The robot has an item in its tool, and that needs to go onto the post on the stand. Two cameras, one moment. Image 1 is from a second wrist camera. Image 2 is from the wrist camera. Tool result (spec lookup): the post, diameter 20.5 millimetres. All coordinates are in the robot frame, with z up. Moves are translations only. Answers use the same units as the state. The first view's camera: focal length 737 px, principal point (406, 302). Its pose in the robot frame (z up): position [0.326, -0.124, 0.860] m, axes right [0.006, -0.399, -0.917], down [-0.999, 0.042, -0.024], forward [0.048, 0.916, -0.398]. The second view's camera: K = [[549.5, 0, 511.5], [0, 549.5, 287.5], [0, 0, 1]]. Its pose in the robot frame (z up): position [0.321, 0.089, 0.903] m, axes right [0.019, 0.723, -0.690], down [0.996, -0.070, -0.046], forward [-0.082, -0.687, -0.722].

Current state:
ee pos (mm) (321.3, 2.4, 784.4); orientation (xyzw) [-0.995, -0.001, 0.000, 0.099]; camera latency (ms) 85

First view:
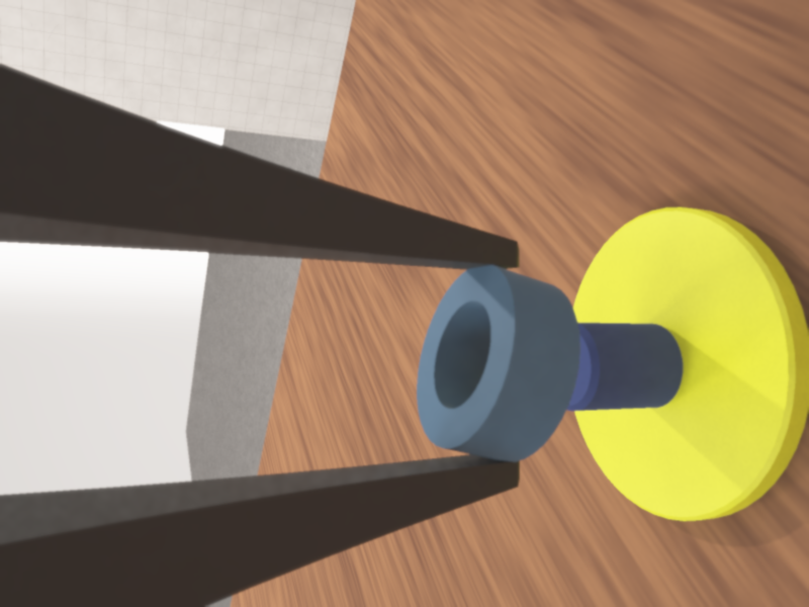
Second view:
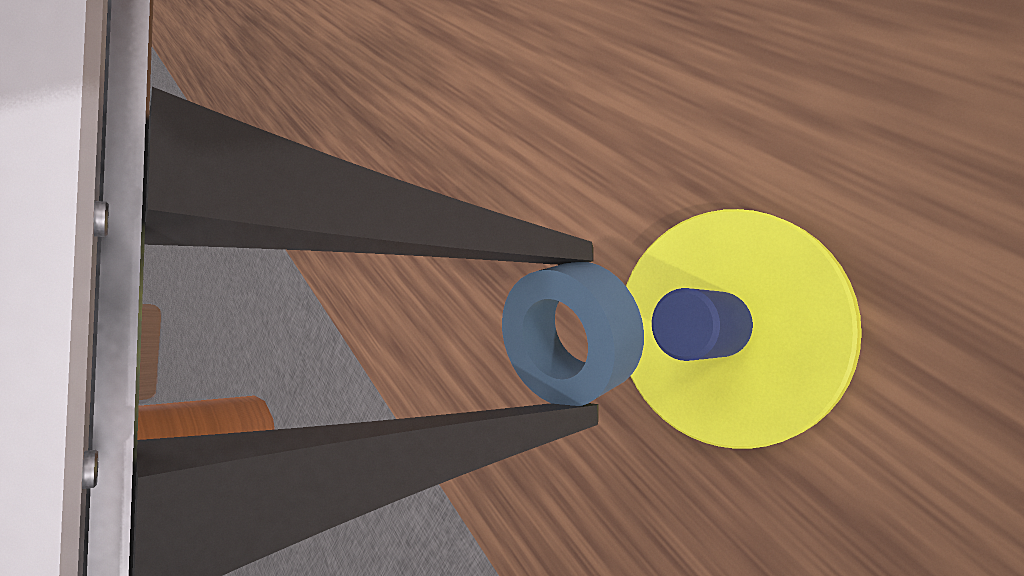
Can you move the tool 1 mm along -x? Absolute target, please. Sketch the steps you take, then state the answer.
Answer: Now at (321.3, 2.4, 784.4)
Move by (-1.0, 0.0, 0.0)
x: 321.3 - 1.0 = 320.3
y: 2.4 + 0.0 = 2.4
z: 784.4 + 0.0 = 784.4
Answer: (320.3, 2.4, 784.4)
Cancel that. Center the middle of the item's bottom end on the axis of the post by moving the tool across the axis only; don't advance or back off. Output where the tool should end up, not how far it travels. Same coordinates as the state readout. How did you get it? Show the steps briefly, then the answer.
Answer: Now at (321.3, 2.4, 784.4)
Move by (0.0, 16.8, 0.0)
x: 321.3 + 0.0 = 321.3
y: 2.4 + 16.8 = 19.2
z: 784.4 + 0.0 = 784.4
Answer: (321.3, 19.2, 784.4)
